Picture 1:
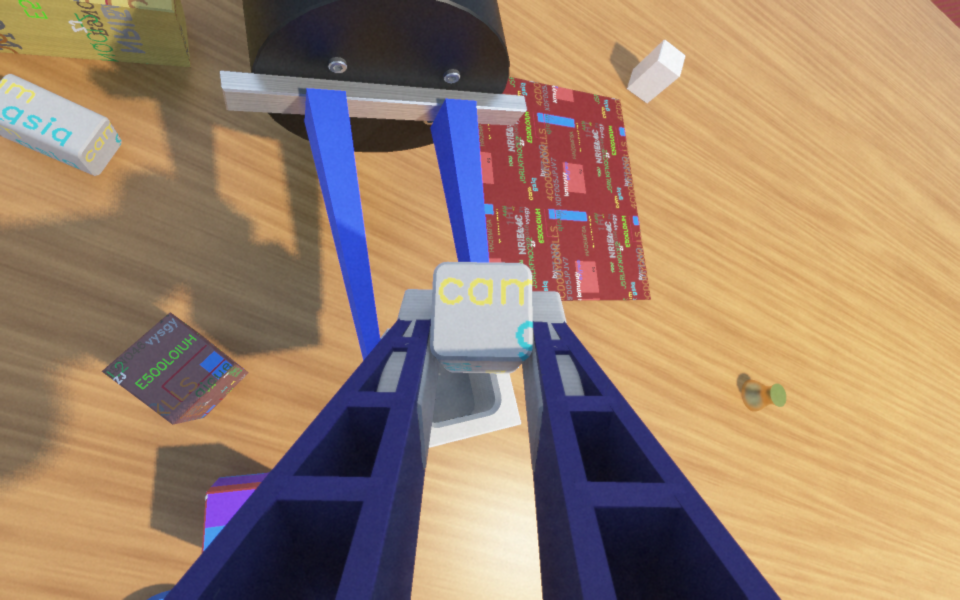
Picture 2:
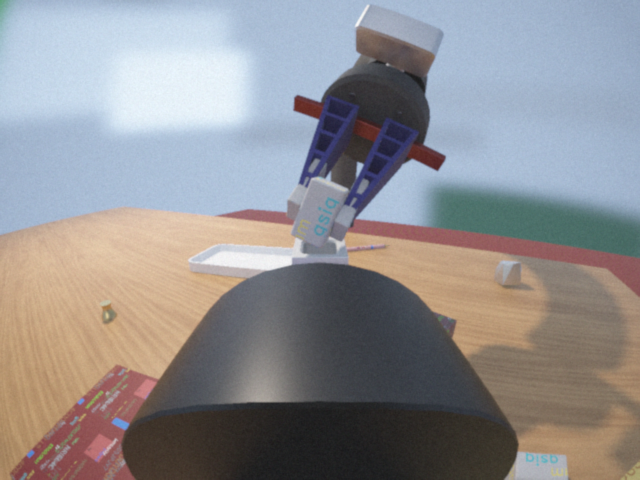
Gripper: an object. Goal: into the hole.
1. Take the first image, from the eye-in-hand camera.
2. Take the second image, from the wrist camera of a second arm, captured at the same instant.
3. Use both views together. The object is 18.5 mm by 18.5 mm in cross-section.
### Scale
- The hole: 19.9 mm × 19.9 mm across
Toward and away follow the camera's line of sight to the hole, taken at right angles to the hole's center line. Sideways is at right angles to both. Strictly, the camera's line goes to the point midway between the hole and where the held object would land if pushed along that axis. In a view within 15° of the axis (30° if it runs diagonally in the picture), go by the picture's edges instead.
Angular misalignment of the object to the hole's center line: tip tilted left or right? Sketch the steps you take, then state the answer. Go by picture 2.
Tip at (309, 237)
30 mm back along its center line: (330, 186)
If it were straight, that would be at (308, 182)
The difference has a component of 22.0 px right
At about 1.97 px/mm, that's 22.0 / 1.97 = 11.2 mm
Its tail end leans asin(11.2 / 30) = 22° that way, so its tip points left
Answer: left

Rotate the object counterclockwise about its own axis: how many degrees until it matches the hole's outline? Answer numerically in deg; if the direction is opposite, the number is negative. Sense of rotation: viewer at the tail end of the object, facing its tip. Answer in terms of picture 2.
14

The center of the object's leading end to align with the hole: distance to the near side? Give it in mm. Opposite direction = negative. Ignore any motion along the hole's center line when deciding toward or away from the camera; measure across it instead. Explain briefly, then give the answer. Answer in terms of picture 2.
Picture 2: tip at (309, 237), hole at (320, 246)
Picture 1: tip at (481, 335), hole at (456, 377)
Let g be the gap along the axis, d the offset away from picture 2's camera, and s the offset to the right in picture 2
s ≈ -5.9 mm
In picture 2 it looks 4.7 mm out along the axis: 0.93 g + 0.37 d + 0.01 s = 4.7
In picture 1 it looks -6.7 mm across the axis (down is positive): 0.98 d - 0.2 s = -6.7
Solving: g = 8.3 mm, d = -8.0 mm
Answer: -8.0

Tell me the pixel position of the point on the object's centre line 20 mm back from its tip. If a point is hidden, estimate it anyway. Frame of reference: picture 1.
(481, 321)

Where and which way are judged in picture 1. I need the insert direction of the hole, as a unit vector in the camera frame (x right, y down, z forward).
[-0.36, 0.30, 0.88]

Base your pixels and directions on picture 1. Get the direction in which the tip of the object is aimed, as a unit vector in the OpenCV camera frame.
[0.00, 0.23, 0.97]

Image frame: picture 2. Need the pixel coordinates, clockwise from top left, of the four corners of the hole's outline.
(303, 240), (336, 240), (338, 253), (301, 253)

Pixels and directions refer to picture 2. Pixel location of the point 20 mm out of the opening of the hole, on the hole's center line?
(320, 212)

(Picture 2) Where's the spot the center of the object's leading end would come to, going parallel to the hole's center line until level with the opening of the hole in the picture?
(309, 252)

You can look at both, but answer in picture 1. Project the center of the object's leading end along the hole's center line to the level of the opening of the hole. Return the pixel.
(469, 342)
